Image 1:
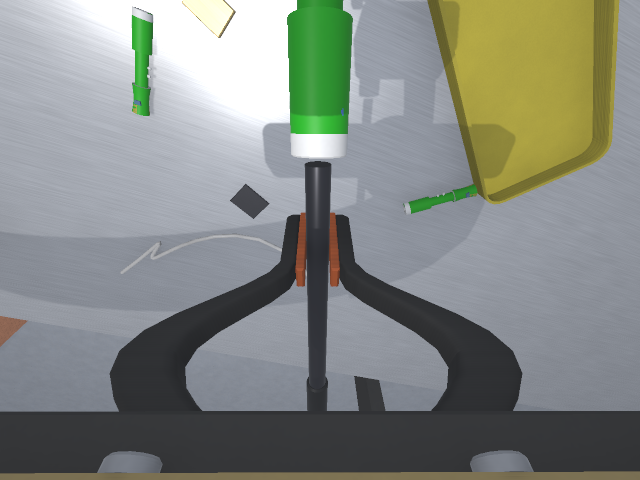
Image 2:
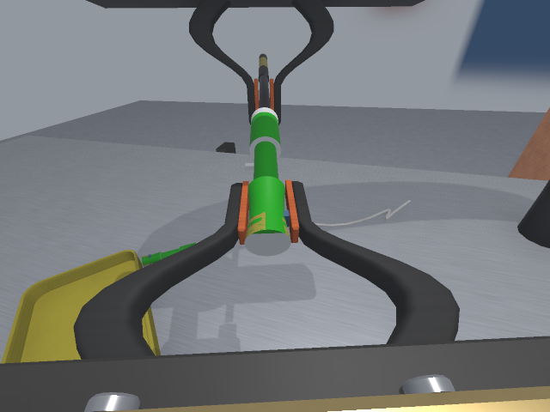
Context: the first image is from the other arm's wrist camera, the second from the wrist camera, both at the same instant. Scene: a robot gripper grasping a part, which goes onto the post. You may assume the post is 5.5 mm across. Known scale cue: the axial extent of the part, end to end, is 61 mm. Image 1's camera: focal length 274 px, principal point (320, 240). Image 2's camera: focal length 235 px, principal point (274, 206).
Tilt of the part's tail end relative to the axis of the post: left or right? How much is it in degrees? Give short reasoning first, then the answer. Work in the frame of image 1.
Leading end at (319, 155)
20 mm back along its center line: (319, 36)
If it were straight, that would be at (319, 32)
The difference has a component of 0.2 px right
At about 5.87 px/mm, that's 0.2 / 5.87 = 0.0 mm
Its tail end leans asin(0.0 / 20) = 0° that way
Answer: 0°

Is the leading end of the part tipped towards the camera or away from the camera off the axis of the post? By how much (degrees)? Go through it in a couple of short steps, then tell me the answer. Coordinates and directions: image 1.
If it were straight, the part would be seen about 78° from end-on
It's seen about 85° from end-on
Its tail end leans 85 - 78 = 7° away from the camera, so its leading end points towards the camera
Answer: Towards, 7°
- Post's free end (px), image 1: (318, 164)
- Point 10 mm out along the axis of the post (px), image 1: (318, 110)
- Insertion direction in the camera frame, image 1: [-0.01, 0.87, 0.48]
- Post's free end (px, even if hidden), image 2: (265, 118)
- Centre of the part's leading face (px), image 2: (264, 120)
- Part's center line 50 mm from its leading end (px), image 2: (266, 208)
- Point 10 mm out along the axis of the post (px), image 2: (265, 127)
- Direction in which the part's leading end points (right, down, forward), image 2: [-0.04, -0.73, 0.68]
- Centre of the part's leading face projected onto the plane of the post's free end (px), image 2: (264, 118)
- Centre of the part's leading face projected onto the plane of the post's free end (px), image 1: (319, 164)

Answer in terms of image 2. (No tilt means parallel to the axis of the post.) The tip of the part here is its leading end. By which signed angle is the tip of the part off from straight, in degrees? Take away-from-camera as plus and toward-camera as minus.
-7°

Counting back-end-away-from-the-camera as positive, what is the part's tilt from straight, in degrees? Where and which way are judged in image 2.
7 degrees
